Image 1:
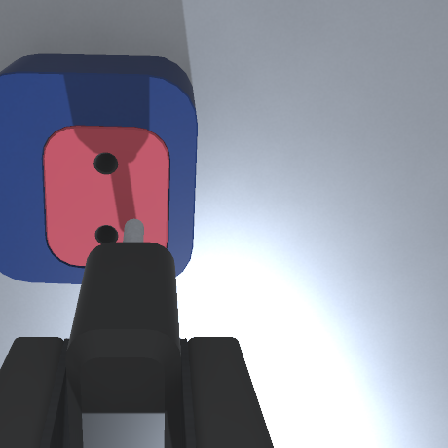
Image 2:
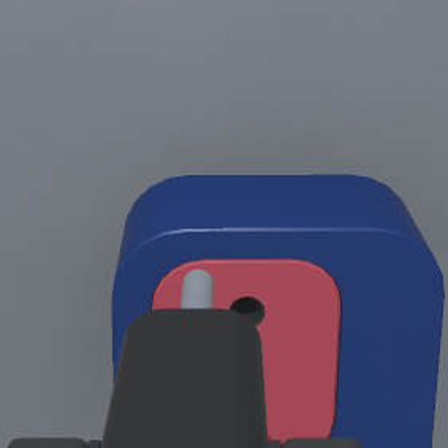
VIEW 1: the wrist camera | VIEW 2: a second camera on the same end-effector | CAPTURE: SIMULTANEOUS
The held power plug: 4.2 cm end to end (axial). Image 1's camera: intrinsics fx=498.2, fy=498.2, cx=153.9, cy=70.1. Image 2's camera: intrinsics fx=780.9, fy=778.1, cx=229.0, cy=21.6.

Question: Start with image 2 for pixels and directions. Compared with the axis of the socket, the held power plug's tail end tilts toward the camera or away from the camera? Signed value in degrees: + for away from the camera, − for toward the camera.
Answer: 1
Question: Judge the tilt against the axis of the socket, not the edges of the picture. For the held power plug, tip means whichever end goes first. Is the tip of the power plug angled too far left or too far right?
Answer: Too far right
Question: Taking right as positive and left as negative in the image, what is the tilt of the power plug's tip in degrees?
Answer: 2°
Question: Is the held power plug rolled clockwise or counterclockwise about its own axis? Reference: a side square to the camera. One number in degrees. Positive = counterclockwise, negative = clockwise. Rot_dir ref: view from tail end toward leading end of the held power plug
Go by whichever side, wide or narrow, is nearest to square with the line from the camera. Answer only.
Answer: 4
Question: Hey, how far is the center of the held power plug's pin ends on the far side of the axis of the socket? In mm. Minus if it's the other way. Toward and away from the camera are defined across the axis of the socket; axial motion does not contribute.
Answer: -11.4
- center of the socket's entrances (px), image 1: (106, 200)
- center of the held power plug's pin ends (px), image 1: (134, 263)
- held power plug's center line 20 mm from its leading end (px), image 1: (130, 328)
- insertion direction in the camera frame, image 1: [0.04, -0.25, 0.97]
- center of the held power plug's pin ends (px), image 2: (198, 338)
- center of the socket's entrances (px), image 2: (245, 365)
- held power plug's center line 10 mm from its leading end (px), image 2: (196, 385)
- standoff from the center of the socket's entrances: 8.7 mm
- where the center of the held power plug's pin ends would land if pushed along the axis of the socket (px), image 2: (199, 304)
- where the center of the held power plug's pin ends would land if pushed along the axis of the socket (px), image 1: (137, 241)
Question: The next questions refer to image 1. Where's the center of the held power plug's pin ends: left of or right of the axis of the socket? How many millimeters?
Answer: right, 9.2 mm
